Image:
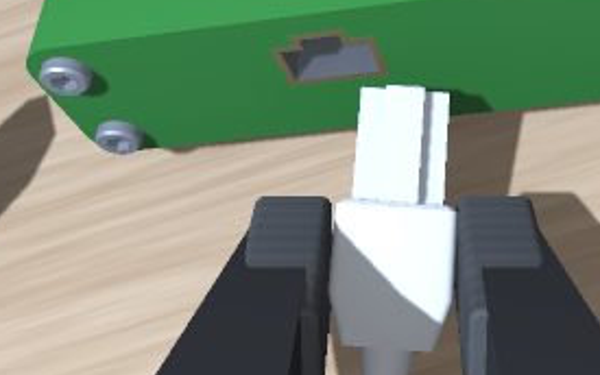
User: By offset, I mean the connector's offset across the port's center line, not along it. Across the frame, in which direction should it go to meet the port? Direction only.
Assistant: left
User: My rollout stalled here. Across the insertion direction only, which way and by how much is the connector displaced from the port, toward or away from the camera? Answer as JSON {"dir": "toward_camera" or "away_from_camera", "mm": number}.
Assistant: {"dir": "away_from_camera", "mm": 3.0}
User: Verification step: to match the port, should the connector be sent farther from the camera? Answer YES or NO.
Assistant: NO
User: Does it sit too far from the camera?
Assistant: Yes.
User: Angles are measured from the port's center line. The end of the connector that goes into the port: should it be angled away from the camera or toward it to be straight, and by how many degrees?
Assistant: Away from the camera, 20°
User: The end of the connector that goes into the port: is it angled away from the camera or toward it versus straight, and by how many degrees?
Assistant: Toward the camera, 20°
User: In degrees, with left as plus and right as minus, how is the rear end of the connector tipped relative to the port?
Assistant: +2°
